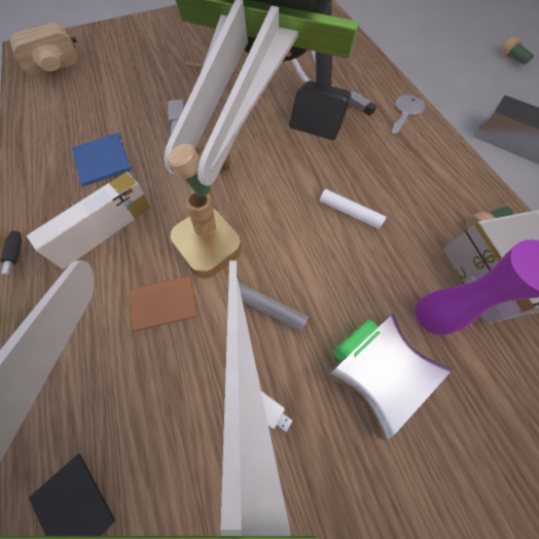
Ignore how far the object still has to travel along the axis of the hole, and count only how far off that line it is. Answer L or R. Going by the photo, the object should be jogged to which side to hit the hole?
L

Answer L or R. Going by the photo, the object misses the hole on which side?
R

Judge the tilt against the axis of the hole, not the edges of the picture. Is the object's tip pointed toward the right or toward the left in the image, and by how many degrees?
Toward the right, 15°

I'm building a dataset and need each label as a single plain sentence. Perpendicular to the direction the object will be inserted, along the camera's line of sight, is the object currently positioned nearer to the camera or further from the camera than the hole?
It is positioned nearer to the camera.

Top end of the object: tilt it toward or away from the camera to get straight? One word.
toward
